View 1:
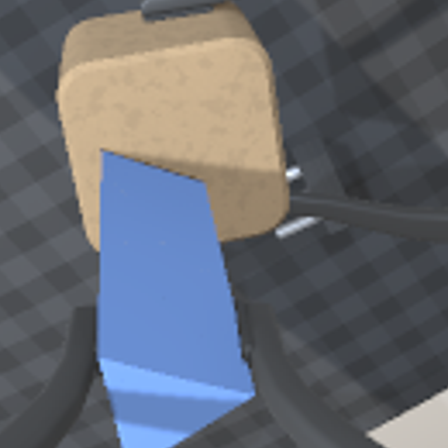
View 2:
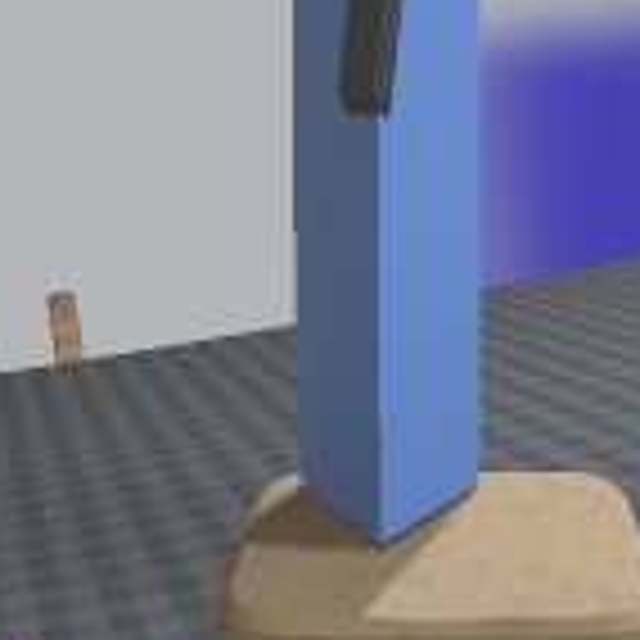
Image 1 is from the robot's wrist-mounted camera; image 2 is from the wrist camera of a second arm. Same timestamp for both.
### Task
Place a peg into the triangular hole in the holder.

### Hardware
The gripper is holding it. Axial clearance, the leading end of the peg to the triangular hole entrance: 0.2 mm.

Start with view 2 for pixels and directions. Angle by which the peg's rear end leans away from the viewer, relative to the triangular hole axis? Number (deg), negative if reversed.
1
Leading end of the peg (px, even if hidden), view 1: [142, 192]
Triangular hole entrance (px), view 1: [142, 192]
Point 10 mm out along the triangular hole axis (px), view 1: [144, 213]
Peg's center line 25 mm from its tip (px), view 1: [147, 249]
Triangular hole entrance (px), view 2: [386, 507]
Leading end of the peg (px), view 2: [386, 506]
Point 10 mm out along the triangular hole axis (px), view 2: [385, 432]
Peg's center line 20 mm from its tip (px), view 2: [385, 351]
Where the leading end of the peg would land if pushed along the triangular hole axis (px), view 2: [386, 507]
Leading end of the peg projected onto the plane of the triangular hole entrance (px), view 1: [142, 191]
